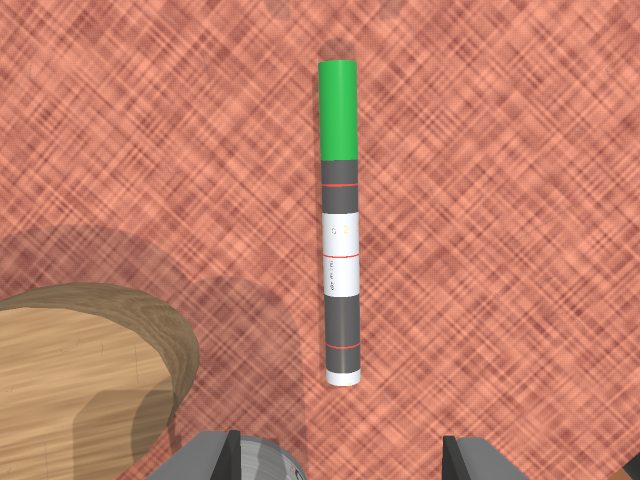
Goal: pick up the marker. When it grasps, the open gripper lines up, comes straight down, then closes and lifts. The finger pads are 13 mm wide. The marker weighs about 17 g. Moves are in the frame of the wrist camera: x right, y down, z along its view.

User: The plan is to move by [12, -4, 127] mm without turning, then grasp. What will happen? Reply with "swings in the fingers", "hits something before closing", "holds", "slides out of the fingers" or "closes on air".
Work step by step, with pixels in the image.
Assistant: Open fingertips: [315, 328] and [402, 330]
Their height above the table: 34 mm
Way in: clear.
Between the pads: nothing. They close 18 mm short of it.
Answer: closes on air

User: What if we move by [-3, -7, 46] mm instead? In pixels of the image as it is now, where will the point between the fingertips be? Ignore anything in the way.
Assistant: [323, 368]

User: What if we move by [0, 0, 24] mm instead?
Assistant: [336, 421]
